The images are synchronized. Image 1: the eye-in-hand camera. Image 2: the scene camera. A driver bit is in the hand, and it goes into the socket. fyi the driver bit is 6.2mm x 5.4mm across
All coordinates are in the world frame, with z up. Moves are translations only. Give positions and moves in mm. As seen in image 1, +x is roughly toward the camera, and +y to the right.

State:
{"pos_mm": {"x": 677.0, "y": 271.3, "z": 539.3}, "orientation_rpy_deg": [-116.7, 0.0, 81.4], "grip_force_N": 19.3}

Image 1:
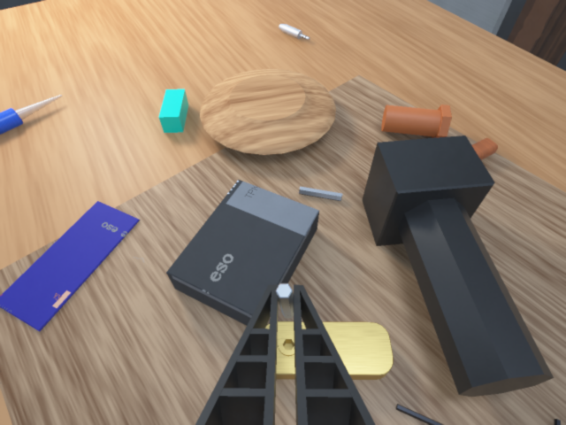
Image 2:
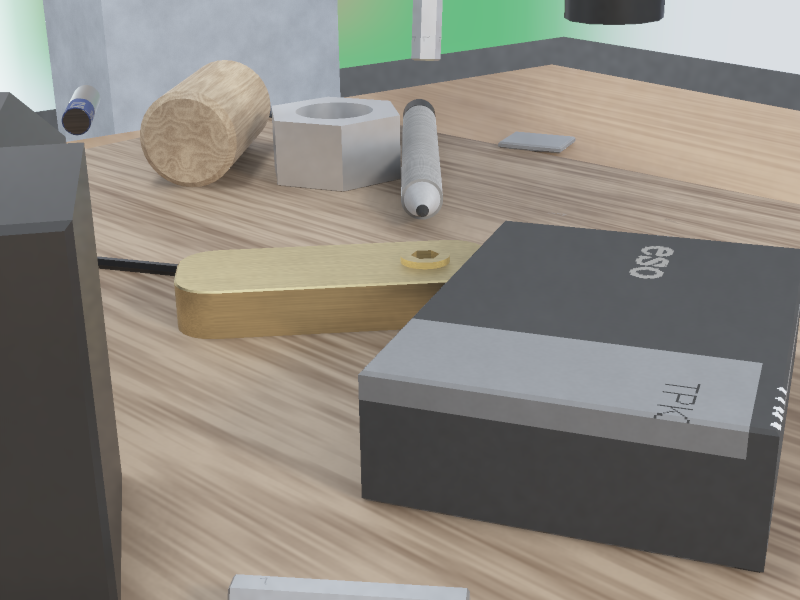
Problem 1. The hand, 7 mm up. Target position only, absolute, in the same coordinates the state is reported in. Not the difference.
{"x": 677.0, "y": 271.3, "z": 546.3}
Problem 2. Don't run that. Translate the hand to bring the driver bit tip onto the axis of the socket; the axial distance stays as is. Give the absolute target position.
{"x": 677.6, "y": 271.5, "z": 539.3}
